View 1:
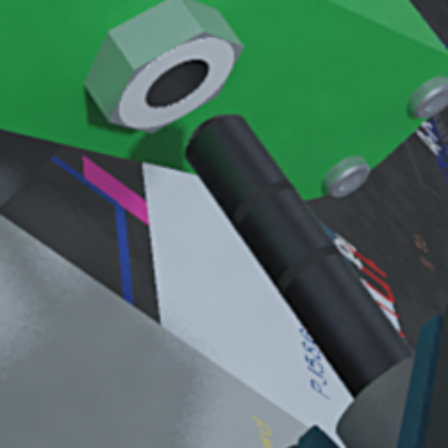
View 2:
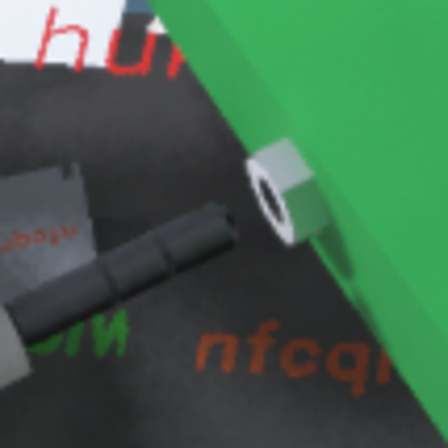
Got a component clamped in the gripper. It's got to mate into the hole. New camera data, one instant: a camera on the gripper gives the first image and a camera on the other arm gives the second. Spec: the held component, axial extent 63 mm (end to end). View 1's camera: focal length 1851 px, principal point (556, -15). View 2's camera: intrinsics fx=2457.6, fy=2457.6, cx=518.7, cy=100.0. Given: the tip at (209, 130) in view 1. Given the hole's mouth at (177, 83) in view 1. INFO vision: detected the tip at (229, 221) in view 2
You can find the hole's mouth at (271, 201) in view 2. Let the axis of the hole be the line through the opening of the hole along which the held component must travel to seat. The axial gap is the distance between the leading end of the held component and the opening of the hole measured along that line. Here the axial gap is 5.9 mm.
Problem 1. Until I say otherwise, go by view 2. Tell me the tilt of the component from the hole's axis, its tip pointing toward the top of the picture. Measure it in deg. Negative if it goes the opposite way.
0

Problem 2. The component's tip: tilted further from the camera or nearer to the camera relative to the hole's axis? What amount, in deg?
further, 1°
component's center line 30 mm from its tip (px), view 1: (395, 391)
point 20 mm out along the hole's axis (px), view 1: (292, 249)
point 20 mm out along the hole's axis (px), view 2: (127, 271)
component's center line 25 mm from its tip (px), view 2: (46, 310)
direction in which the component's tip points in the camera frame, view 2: [0.85, -0.41, 0.33]
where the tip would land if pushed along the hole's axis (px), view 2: (271, 201)
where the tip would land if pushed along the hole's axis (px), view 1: (177, 83)
